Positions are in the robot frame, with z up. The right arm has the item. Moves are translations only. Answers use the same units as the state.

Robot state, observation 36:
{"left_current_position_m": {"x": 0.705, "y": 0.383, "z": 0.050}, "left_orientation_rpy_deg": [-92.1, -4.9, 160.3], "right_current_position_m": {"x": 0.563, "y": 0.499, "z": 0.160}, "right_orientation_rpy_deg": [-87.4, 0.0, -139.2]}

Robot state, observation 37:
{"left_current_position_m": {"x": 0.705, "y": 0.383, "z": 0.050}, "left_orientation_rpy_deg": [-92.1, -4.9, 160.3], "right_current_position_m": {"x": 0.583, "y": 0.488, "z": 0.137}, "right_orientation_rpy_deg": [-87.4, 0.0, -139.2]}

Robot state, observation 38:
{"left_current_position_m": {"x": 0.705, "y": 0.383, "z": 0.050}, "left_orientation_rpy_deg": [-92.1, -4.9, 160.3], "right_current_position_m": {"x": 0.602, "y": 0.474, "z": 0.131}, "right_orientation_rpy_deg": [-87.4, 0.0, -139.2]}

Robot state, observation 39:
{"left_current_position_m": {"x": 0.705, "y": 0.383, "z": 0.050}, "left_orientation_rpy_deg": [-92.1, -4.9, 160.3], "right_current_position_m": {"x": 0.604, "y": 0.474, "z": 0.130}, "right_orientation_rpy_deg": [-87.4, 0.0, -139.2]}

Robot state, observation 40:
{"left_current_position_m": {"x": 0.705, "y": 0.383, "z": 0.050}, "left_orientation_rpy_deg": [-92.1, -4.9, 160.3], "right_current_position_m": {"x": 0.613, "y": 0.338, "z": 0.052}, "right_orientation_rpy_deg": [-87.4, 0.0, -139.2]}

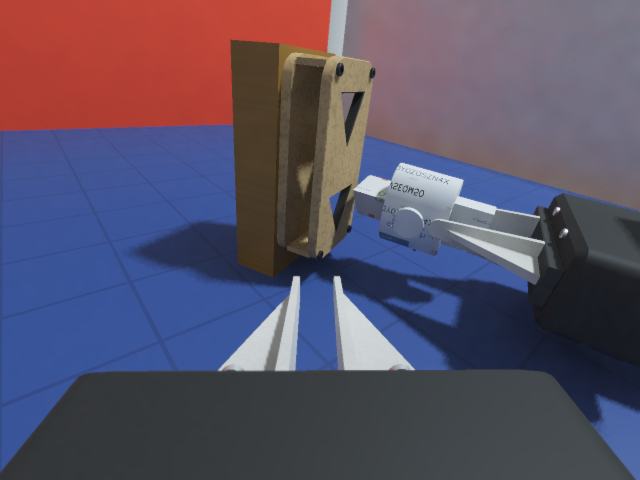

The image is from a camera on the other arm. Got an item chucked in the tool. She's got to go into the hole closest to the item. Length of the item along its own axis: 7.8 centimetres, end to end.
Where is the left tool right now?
{"x": 0.705, "y": 0.383, "z": 0.050}
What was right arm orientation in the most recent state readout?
[-87.4, 0.0, -139.2]
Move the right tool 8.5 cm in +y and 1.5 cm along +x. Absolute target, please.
{"x": 0.628, "y": 0.423, "z": 0.052}
